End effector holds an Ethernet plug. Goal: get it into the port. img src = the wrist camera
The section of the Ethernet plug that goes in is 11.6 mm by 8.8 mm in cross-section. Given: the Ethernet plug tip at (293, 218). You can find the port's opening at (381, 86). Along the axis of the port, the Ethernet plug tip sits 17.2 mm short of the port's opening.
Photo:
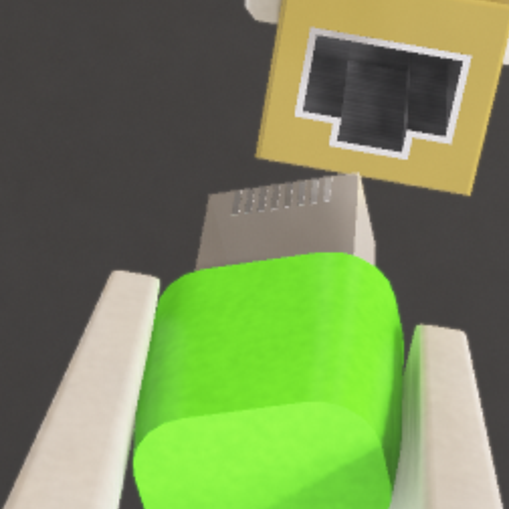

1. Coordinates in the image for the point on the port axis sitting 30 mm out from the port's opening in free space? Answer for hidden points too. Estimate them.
(365, 282)

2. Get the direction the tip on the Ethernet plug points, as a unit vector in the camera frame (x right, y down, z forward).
[0.05, -0.55, 0.83]

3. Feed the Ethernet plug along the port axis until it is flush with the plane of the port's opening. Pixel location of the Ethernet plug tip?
(308, 112)

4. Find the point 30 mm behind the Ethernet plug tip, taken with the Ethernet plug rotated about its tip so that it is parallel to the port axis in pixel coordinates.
(257, 459)

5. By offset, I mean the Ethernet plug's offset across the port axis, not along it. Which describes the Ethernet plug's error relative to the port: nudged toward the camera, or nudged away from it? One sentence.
It's nudged away from the camera.

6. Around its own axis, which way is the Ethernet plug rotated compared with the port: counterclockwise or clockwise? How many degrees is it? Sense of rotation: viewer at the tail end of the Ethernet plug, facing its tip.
Counterclockwise, 20.9 degrees

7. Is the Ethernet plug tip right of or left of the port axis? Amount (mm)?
Left, 5.8 mm

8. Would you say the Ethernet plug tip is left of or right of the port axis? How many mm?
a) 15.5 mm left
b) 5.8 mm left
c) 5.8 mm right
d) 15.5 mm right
b
